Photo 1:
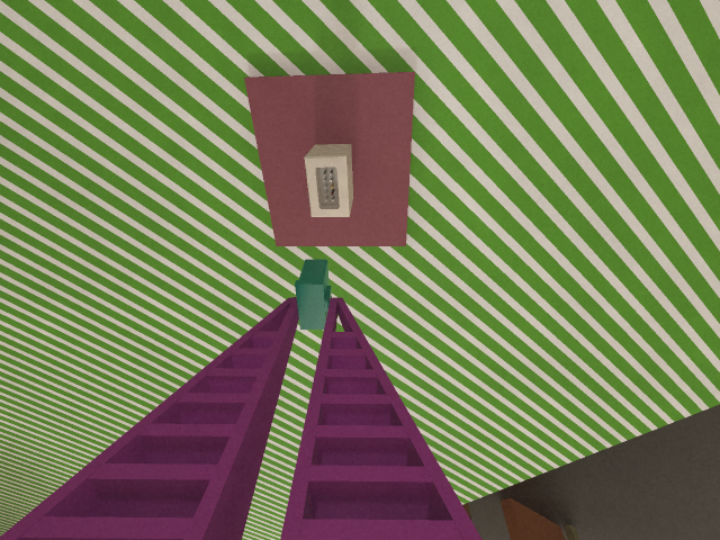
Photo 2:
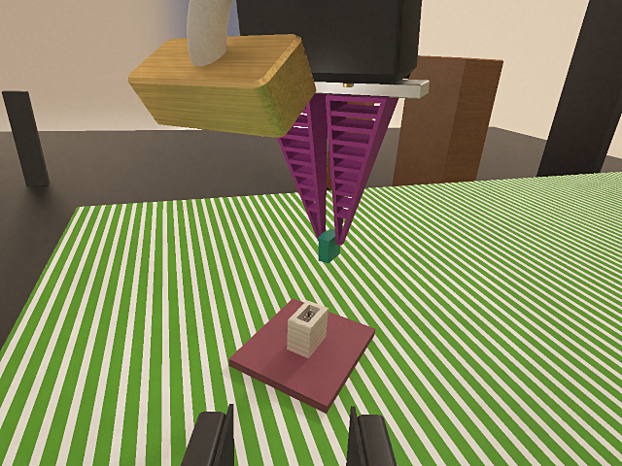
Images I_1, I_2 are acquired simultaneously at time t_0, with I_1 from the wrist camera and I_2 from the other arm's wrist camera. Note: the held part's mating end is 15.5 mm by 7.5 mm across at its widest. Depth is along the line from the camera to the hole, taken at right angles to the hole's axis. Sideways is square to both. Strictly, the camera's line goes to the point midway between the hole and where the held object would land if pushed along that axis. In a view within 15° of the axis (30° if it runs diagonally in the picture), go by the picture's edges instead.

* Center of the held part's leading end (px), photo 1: x=317, y=278
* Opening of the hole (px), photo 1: x=327, y=188
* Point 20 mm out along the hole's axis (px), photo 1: x=319, y=208
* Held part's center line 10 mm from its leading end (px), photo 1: x=313, y=297
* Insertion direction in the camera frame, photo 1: [0.05, -0.53, 0.85]
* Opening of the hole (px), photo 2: x=308, y=313
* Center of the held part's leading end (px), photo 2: x=329, y=257
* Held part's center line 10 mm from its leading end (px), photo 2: x=329, y=242
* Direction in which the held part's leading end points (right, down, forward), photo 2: [-0.01, 0.92, 0.39]
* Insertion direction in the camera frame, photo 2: [-0.05, 0.91, 0.41]
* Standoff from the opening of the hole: 29 mm
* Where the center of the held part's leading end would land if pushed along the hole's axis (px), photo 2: x=326, y=296
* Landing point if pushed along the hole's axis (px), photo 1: x=329, y=239
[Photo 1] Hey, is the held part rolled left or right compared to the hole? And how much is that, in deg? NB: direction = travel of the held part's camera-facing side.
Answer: 1.9° right
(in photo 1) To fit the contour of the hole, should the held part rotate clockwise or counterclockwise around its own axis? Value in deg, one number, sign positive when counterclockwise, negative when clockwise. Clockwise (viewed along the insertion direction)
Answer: 1.9
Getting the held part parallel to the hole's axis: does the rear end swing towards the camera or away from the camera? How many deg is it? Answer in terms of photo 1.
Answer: 1.0° away
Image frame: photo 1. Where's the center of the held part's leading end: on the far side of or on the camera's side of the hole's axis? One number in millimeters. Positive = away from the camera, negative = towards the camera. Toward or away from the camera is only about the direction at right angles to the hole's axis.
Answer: 20
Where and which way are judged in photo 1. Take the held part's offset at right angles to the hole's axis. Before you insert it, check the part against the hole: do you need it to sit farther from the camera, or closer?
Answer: Closer
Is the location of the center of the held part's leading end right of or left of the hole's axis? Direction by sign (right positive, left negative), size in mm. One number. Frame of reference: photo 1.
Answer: 7
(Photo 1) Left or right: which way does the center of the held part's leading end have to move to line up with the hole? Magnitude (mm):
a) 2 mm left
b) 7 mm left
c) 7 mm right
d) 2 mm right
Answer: b
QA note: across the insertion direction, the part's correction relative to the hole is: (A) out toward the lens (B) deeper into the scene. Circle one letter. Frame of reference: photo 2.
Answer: A
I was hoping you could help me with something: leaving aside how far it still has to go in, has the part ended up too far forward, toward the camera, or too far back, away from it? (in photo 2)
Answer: back
